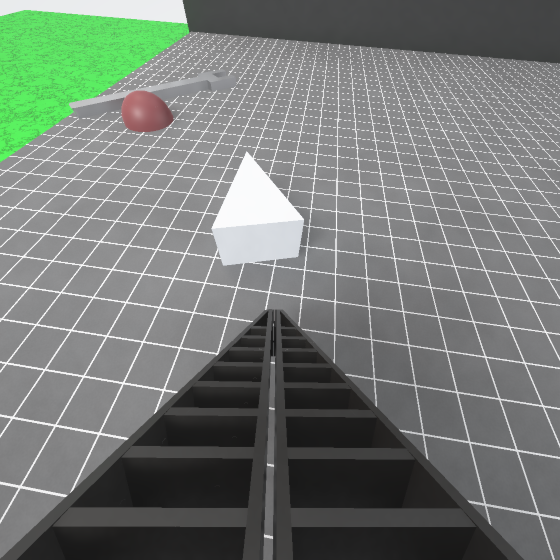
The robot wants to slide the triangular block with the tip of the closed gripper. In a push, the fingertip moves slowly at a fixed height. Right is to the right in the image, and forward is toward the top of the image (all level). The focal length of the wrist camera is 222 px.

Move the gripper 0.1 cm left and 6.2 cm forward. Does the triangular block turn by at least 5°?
Yes.

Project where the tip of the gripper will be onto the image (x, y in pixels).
[273, 223]

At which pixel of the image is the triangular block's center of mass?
[255, 216]
